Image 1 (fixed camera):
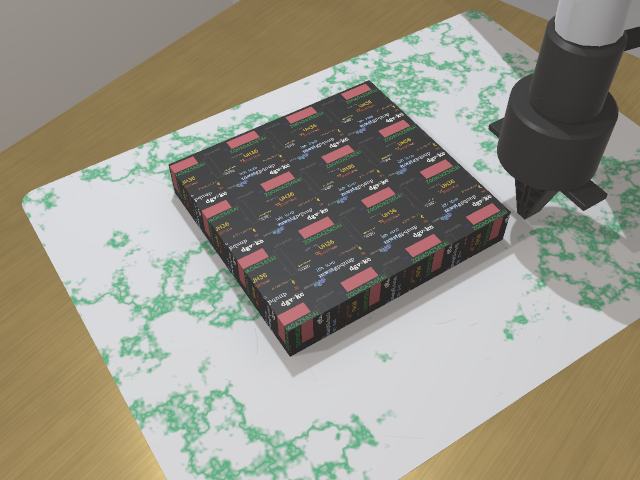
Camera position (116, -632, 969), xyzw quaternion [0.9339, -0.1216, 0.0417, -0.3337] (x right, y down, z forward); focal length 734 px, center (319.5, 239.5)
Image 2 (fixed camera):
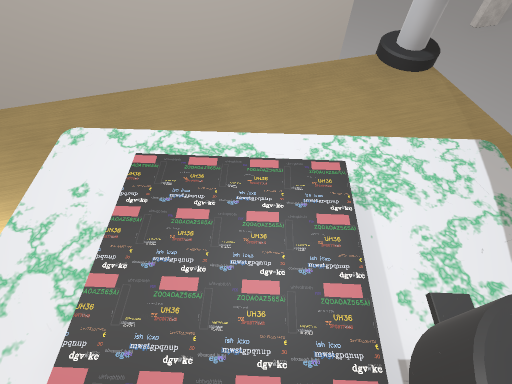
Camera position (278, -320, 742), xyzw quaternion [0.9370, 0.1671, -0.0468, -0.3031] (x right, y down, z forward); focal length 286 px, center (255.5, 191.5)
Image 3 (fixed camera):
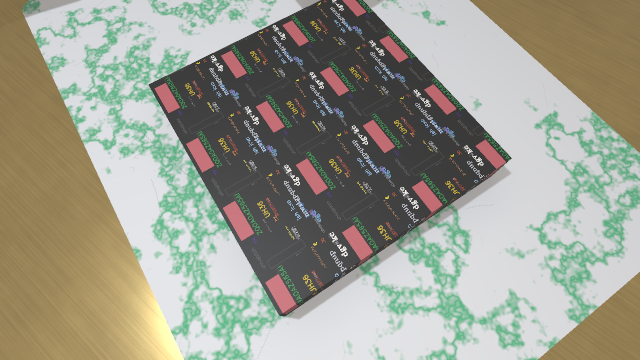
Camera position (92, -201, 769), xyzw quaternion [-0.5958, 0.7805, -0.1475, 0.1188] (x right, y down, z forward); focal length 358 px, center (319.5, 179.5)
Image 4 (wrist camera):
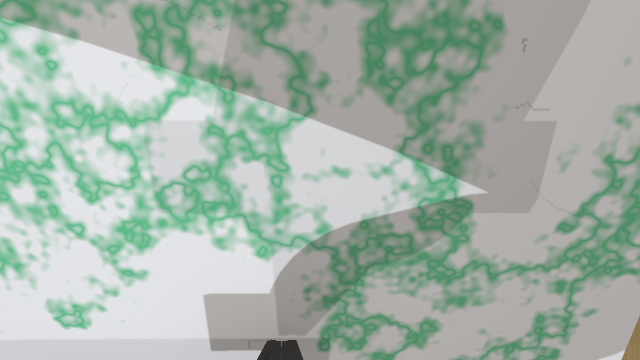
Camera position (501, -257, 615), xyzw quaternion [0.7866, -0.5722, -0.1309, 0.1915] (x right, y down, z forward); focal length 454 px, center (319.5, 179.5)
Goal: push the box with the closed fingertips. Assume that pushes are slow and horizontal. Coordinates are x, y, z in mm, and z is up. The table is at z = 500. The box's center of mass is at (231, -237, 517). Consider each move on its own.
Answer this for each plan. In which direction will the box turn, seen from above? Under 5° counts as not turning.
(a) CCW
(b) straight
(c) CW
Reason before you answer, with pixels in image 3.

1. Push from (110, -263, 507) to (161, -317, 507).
Center of mass: (321, 130)
Path: (401, 273) to (442, 189)
Looking along the push, its line passes 105 mm right of the center of mass.
Pushing on the right turns it counterclockwise.
Answer: a

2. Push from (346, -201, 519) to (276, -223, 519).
Center of mass: (321, 130)
Path: (248, 31) to (290, 88)
Looking along the push, its line passes 1 mm left of the center of mass.
That leaves almost no lever to turn it.
Answer: b

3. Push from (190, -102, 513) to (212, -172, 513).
Center of mass: (321, 130)
Path: (158, 223) to (246, 173)
Looking along the push, its line passes 2 mm left of the center of mass.
That leaves almost no lever to turn it.
Answer: b
